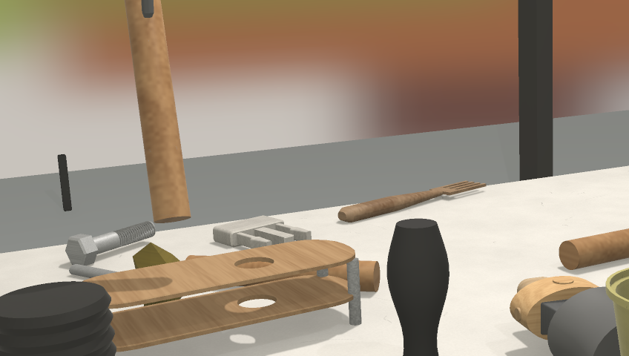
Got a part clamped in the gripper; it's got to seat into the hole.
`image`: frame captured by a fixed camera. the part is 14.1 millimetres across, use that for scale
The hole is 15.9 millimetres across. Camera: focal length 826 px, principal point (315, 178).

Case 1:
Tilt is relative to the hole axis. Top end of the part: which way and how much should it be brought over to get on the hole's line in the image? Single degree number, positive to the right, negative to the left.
4°
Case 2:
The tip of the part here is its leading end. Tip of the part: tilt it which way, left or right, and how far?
4° to the left
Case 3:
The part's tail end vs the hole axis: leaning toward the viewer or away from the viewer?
Away
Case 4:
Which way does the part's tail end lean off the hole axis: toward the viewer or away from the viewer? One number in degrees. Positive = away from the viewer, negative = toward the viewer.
20
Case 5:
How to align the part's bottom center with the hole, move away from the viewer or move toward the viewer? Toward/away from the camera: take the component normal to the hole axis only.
Away
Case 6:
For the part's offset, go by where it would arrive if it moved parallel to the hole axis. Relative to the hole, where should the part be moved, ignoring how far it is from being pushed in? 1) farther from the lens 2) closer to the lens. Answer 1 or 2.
1
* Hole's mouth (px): (254, 262)
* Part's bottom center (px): (172, 219)
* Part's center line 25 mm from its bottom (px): (163, 155)
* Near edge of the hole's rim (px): (255, 268)
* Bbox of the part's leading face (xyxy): [153, 216, 190, 223]
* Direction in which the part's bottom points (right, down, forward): [0.16, 0.97, -0.15]
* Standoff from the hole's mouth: 2.22 cm
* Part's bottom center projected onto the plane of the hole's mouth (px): (177, 276)
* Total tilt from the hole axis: 20 degrees
